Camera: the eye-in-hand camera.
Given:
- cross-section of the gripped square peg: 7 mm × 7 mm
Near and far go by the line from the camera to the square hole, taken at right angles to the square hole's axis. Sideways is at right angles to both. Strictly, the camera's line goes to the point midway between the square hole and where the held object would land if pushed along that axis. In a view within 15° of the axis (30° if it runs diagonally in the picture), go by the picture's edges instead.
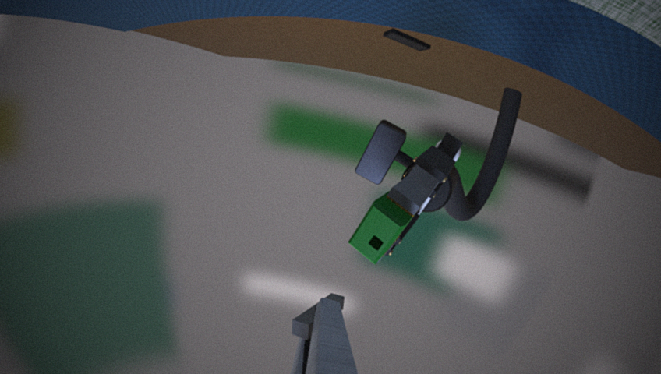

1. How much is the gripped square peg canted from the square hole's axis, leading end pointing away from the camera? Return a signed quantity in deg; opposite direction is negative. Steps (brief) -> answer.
If it were straight, the gripped square peg would be seen about 49° from end-on
It's seen about 33° from end-on
Its tail end leans 49 - 33 = 16° closer to the camera, so its leading end points farther from the camera
Answer: 16

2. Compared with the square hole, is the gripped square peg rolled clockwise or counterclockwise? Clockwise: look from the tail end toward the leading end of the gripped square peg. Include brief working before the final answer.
Across its leading end, its midline runs from (330, 299) to (344, 303)
Matched to the square hole, that would run from (331, 296) to (342, 306)
So it's rolled about 31° counterclockwise
Answer: Counterclockwise

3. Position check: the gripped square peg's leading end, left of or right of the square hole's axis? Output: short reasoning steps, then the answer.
Leading end at (337, 301), square hole at (375, 242)
Gap along the axis ≈ 58.3 mm
Pushed straight in, it lands at (385, 249)
Its miss has a component of 11.6 px right
Scale that way ≈ 1.56 px/mm
Offset = 11.6 / 1.56 = 7.4 mm
Answer: Right

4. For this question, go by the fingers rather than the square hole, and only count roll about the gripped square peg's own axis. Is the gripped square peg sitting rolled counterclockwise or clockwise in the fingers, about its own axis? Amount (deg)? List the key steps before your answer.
Across its leading end, its midline runs from (330, 299) to (344, 303)
Square in the fingers, that would run from (331, 296) to (342, 305)
So it's rolled about 27° counterclockwise
Answer: 27° counterclockwise
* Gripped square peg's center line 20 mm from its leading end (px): (315, 318)
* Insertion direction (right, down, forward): [0.54, -0.21, 0.82]
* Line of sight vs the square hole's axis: 34°
